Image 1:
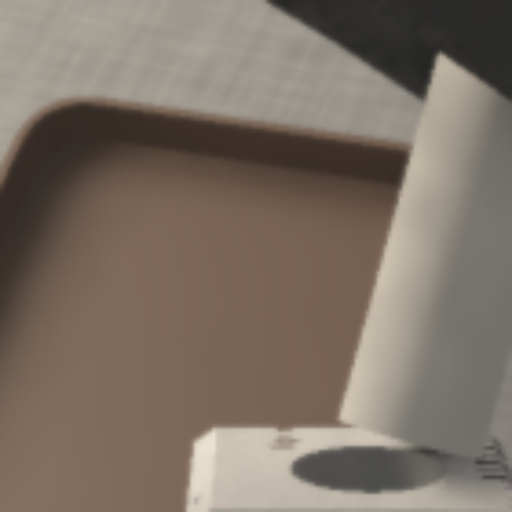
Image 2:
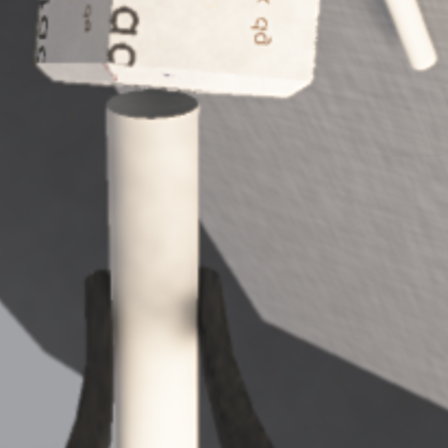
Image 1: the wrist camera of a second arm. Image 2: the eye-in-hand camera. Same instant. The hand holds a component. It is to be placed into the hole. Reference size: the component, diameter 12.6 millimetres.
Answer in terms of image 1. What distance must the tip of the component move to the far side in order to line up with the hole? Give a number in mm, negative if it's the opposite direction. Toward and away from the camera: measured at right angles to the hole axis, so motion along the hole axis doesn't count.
-1.7
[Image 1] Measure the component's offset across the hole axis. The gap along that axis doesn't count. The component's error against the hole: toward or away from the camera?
Away
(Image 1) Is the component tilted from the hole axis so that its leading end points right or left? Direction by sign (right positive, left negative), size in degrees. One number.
-14
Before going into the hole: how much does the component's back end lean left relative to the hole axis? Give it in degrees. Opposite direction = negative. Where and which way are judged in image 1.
-14
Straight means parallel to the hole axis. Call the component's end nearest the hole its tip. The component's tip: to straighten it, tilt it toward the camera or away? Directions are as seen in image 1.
Away, by 13°.
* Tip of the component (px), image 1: (409, 438)
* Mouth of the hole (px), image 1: (367, 468)
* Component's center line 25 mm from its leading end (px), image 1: (487, 156)
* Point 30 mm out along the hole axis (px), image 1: (372, 115)
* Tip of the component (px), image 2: (152, 103)
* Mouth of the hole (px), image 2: (154, 87)
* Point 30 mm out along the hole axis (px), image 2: (136, 311)
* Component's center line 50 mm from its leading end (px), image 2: (155, 414)
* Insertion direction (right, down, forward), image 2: [0.08, -1.00, -0.02]
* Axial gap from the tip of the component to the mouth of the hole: 2.2 mm
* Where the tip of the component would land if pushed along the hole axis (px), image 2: (153, 87)
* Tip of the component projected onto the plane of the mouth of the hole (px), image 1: (409, 463)
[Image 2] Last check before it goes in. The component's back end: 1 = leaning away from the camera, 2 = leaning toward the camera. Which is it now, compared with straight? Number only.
1
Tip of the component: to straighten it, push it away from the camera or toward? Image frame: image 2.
Away
